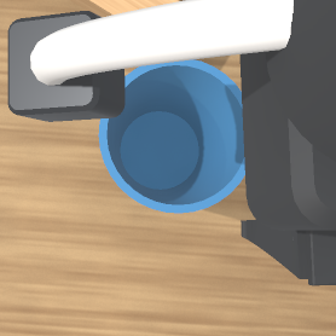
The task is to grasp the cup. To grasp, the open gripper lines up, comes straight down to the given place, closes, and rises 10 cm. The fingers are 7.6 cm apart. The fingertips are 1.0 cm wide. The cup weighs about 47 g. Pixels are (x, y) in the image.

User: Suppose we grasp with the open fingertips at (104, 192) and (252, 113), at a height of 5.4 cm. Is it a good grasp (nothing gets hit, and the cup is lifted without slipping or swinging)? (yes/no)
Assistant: yes
